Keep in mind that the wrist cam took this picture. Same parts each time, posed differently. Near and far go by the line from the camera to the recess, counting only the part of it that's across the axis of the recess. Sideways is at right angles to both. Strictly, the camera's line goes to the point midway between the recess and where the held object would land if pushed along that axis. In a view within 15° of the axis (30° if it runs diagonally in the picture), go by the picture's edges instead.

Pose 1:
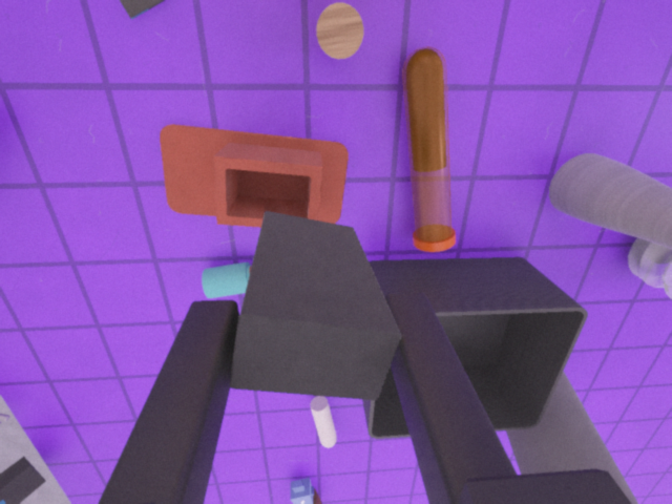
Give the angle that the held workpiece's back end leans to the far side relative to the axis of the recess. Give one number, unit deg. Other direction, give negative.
-3

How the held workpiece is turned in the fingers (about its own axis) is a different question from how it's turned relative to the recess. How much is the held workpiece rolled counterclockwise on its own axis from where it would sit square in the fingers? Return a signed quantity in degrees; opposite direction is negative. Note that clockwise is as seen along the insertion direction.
-13

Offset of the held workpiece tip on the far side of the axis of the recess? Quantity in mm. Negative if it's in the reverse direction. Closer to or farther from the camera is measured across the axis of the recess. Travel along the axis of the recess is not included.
10.5

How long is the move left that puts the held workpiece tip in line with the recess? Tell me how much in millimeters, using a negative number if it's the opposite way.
20.8

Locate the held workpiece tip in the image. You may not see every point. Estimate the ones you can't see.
(305, 242)

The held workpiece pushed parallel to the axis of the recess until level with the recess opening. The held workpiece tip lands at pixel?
(305, 221)

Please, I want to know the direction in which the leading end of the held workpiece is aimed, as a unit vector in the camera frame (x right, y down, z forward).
[-0.11, -0.42, 0.90]

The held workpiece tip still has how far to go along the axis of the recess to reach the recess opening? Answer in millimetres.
26.6 mm

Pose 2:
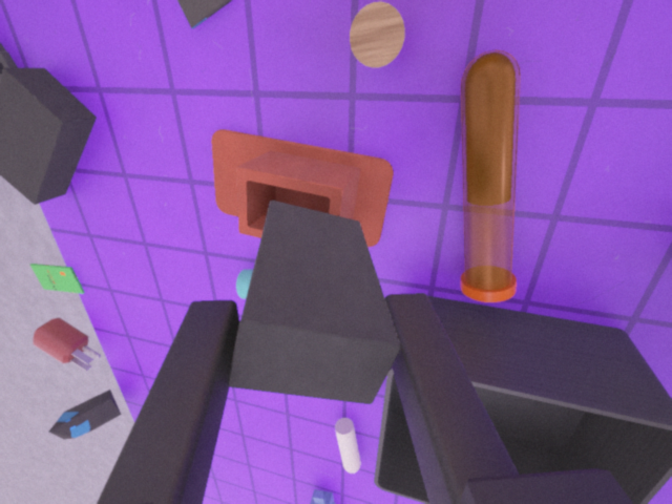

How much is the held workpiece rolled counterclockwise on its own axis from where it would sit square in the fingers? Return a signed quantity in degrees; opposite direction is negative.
-15

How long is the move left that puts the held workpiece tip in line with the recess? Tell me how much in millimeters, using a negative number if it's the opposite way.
14.9

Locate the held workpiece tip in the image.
(310, 234)

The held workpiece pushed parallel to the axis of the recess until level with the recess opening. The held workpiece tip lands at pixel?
(315, 226)

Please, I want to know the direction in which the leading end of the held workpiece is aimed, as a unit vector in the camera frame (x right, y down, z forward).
[-0.08, -0.49, 0.87]

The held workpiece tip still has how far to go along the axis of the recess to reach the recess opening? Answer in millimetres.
8.3 mm

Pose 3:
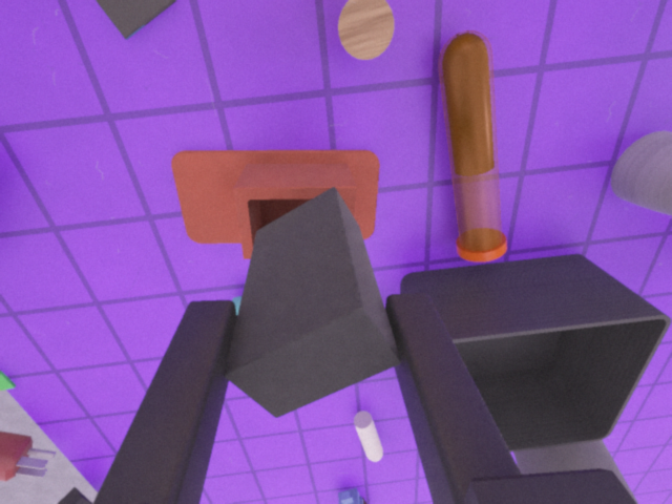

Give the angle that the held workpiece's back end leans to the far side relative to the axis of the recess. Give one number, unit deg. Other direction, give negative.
2

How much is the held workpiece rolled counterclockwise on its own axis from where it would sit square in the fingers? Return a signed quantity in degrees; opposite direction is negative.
31

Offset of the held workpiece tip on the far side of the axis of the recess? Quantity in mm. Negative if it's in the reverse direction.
1.7

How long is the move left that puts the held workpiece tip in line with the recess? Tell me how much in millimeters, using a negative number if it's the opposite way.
5.1

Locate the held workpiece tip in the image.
(308, 229)

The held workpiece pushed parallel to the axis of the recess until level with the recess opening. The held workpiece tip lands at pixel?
(308, 228)

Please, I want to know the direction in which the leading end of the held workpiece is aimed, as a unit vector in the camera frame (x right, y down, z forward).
[-0.09, -0.53, 0.84]

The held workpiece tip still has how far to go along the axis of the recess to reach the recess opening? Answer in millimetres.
0.9 mm

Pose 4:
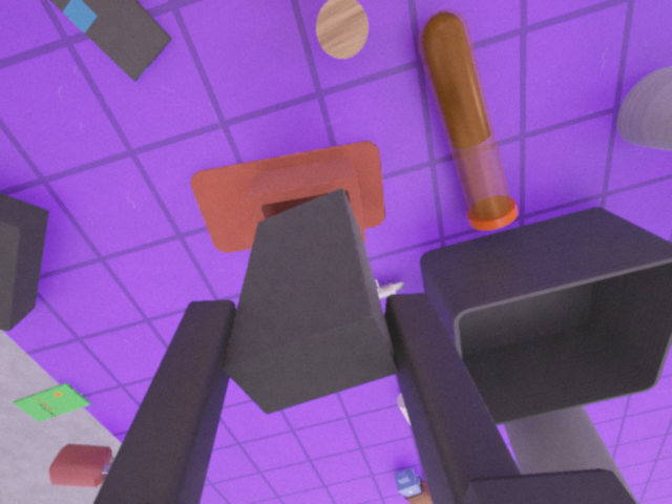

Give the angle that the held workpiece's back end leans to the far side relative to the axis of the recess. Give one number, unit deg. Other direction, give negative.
4

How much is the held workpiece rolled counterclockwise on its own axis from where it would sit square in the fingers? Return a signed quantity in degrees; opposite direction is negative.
23

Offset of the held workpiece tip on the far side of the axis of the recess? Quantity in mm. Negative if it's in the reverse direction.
-2.9

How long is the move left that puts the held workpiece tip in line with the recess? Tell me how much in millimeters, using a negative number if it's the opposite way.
0.2

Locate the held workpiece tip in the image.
(310, 227)

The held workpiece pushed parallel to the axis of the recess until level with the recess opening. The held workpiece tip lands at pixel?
(309, 215)

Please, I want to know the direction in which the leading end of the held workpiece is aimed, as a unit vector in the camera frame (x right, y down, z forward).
[-0.08, -0.55, 0.83]

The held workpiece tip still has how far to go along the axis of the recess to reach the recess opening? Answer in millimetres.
12.9 mm
